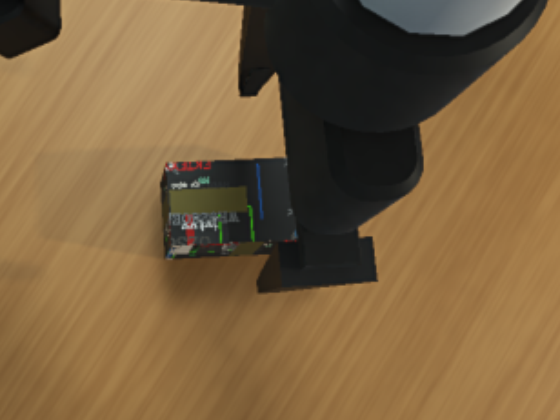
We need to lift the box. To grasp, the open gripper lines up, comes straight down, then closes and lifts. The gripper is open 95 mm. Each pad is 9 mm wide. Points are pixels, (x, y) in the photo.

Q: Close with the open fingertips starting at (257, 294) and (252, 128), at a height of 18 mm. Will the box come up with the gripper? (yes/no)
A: yes
